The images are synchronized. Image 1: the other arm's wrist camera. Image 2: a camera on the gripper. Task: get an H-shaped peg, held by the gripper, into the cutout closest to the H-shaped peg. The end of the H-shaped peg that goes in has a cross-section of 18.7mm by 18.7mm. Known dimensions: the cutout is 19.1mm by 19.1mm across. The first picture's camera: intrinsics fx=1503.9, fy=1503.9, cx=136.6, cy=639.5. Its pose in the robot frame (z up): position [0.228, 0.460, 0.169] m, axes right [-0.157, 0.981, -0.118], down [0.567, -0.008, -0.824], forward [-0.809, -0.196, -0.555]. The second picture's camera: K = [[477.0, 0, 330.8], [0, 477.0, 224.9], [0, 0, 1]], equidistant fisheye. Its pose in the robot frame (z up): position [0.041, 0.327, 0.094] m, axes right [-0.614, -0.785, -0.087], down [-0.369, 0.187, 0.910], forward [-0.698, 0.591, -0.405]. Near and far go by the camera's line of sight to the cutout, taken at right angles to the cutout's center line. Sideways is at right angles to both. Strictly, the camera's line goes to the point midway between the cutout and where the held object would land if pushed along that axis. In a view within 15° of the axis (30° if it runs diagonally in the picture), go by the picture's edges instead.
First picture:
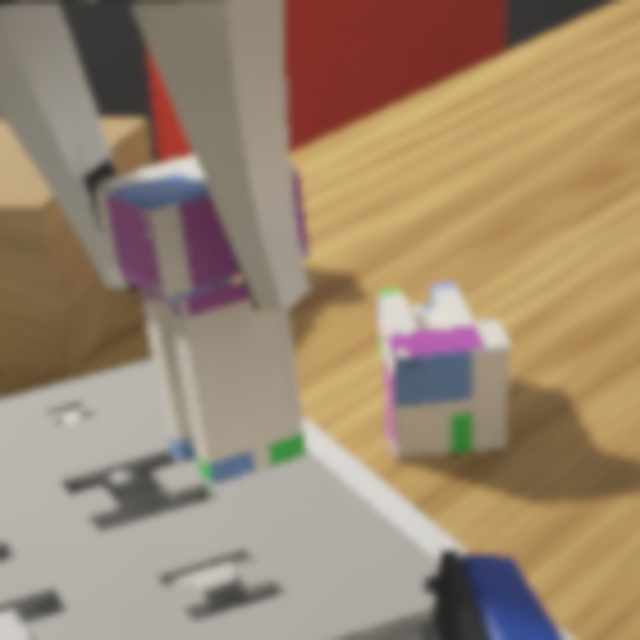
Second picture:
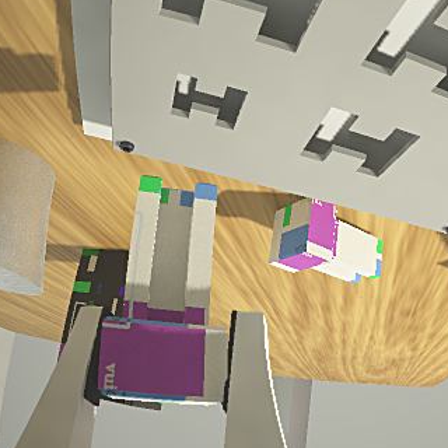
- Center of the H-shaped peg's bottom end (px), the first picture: [239, 457]
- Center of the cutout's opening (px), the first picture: [220, 584]
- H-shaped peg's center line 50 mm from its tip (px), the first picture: [193, 179]
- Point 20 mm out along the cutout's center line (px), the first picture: [211, 491]
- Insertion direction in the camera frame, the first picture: [0.12, 0.82, 0.55]
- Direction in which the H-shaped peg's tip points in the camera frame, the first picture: [0.18, 0.86, 0.47]
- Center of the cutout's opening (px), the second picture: [206, 103]
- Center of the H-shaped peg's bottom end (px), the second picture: [176, 195]
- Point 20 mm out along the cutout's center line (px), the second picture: [189, 166]
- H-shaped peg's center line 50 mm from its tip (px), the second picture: [161, 396]
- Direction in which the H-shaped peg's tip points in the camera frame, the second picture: [-0.03, -0.92, 0.39]
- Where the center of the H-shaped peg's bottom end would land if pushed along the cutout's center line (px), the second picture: [198, 113]
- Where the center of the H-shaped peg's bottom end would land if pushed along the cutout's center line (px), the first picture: [250, 579]

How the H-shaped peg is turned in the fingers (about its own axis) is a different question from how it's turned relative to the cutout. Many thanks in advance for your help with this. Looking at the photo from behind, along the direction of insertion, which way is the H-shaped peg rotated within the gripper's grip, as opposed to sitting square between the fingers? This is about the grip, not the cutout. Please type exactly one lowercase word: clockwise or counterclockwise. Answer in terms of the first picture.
clockwise

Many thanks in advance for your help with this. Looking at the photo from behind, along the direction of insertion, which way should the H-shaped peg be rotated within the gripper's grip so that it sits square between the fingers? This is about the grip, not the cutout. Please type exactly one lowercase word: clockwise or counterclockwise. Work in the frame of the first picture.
counterclockwise

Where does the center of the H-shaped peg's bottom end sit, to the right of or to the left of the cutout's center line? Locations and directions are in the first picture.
Right

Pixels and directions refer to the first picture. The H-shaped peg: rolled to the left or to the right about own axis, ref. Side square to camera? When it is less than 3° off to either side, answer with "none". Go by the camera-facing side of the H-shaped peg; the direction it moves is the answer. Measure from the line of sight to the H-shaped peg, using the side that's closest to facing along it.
Right

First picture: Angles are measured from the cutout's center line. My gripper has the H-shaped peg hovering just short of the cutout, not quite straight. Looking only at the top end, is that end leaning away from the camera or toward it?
Away from the camera.

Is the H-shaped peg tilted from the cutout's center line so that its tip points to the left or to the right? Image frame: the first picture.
Right

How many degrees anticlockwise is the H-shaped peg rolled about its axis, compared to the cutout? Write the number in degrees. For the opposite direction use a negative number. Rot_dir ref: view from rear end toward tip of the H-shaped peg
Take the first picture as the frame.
1
